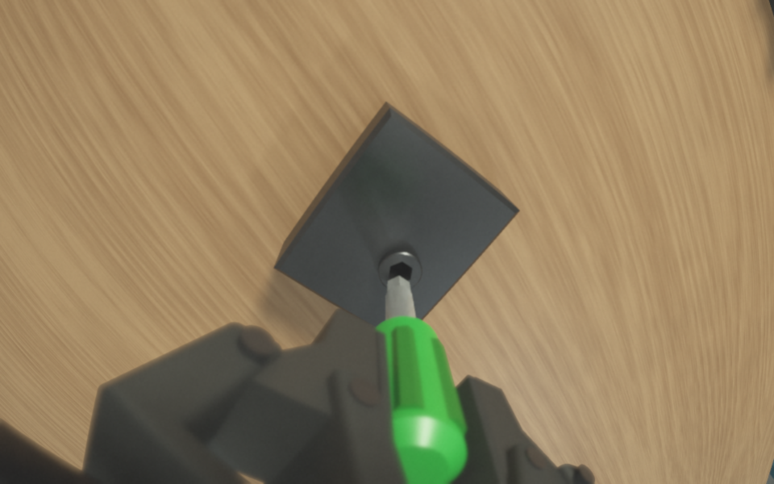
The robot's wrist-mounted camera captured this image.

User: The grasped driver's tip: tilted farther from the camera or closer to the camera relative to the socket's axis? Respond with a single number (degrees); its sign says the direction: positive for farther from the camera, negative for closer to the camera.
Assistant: 11
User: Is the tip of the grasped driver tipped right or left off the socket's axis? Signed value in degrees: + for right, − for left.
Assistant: 1
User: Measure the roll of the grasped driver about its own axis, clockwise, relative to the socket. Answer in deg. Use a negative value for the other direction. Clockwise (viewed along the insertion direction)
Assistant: -3
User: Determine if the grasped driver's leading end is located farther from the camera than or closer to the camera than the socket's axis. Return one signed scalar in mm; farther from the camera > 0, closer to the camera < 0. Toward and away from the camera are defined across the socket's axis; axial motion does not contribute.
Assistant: 3.6
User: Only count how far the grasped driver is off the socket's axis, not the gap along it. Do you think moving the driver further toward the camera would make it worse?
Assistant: No
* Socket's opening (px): [400, 272]
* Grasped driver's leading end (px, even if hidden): [398, 287]
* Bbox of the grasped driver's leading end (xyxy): [388, 277, 407, 296]
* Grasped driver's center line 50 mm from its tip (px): [404, 361]
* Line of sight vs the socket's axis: 28°
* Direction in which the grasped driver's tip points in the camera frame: [0.00, -0.23, 0.97]
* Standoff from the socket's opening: 2.6 mm
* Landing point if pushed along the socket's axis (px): [397, 283]
